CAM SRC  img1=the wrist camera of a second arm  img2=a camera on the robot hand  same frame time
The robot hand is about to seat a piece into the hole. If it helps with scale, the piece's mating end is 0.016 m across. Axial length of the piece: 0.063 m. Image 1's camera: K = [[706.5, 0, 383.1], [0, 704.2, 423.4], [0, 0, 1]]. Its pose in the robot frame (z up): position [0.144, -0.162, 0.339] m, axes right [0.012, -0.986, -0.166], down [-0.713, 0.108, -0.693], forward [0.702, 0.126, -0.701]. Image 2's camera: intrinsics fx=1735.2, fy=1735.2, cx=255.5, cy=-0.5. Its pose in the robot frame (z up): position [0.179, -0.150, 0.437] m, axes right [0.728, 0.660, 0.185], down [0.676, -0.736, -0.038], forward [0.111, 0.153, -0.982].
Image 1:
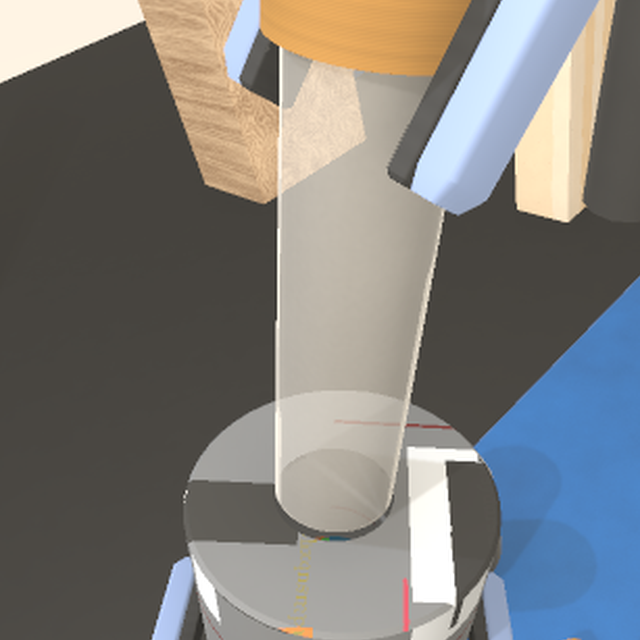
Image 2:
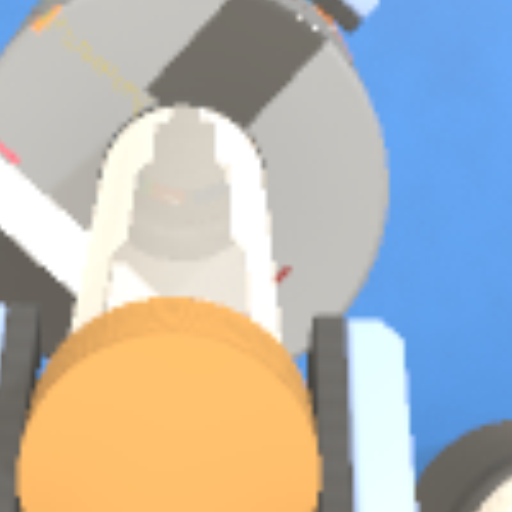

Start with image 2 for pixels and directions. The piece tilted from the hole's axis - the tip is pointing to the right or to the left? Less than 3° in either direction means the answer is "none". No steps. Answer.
none

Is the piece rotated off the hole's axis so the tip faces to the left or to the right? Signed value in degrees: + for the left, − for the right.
0

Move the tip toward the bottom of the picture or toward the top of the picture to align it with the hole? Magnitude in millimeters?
0.1 mm down

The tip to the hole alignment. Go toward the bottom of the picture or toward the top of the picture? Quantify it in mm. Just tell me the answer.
0.1 mm down

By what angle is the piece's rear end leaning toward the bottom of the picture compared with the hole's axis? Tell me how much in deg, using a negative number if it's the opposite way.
3

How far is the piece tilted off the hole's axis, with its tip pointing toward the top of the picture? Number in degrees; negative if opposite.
3
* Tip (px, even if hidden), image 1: (333, 490)
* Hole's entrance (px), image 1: (334, 492)
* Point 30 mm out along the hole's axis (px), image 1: (342, 315)
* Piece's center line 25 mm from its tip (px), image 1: (347, 344)
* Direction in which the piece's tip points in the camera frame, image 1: [-0.11, 0.73, 0.68]
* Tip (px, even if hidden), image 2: (183, 181)
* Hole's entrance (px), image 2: (183, 181)
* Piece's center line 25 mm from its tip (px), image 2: (178, 268)
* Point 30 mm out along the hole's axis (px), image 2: (177, 272)
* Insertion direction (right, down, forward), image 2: [-0.03, -0.15, 0.99]
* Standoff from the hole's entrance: 0.5 mm
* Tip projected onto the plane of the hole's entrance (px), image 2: (183, 180)
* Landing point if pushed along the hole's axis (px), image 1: (333, 492)
